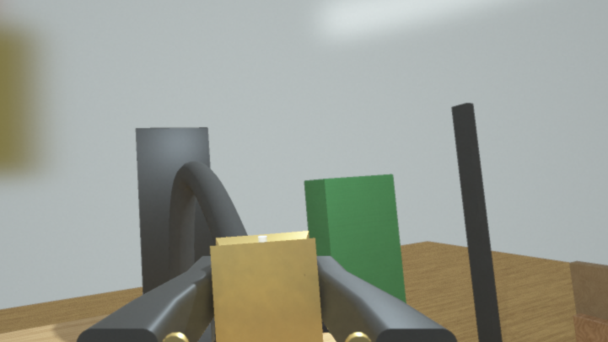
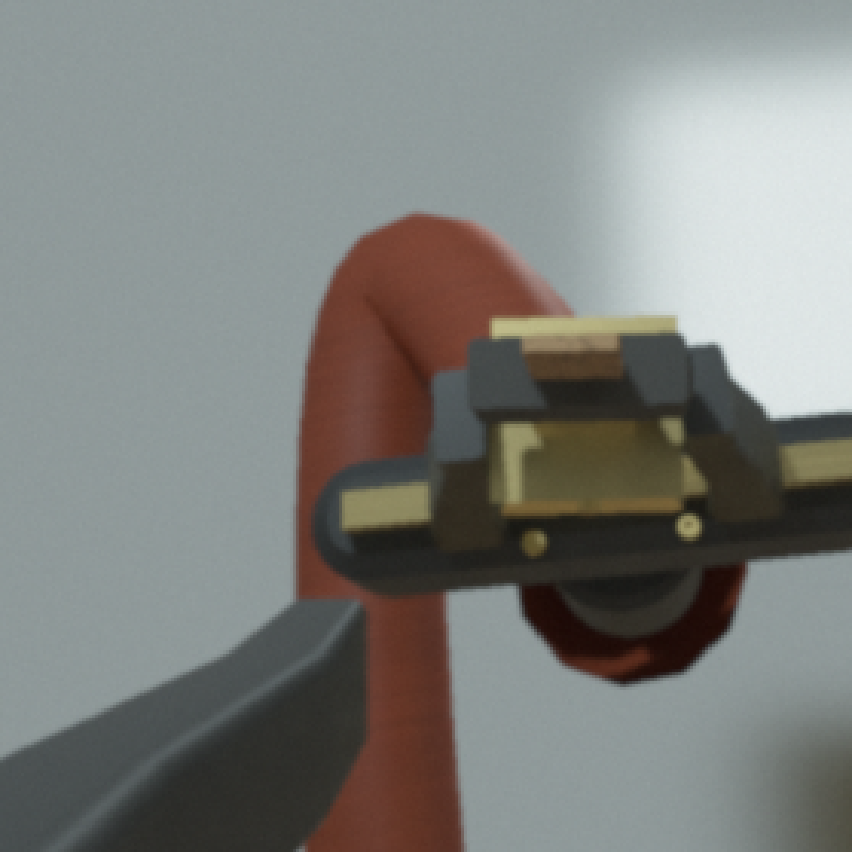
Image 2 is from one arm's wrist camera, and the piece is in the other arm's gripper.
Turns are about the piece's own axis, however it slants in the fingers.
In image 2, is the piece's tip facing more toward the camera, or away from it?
toward

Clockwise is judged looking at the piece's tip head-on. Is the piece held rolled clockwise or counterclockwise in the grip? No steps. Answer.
clockwise

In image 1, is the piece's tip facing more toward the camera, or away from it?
away
